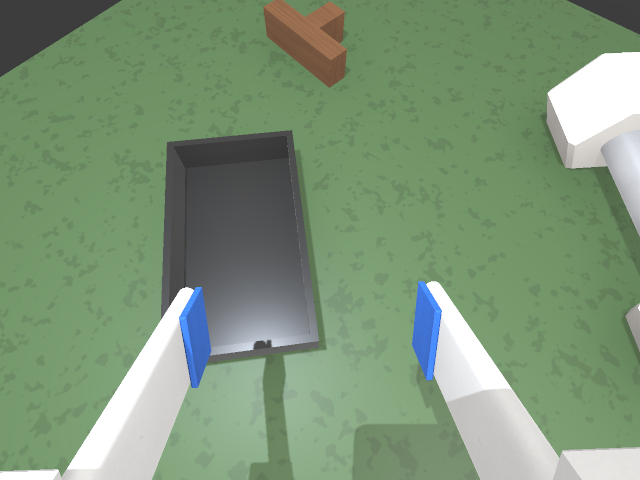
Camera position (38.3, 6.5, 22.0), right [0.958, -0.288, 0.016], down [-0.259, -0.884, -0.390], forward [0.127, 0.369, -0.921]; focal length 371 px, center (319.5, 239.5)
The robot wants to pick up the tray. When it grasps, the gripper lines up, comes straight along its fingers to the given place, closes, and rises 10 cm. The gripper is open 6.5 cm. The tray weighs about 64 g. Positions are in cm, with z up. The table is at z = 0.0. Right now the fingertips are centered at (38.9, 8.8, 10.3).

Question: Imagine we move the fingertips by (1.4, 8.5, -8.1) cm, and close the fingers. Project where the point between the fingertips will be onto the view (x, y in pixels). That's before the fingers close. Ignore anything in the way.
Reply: (294, 202)

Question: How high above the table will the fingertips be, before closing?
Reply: 2.2 cm

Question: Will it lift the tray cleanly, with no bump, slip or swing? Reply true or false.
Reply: true
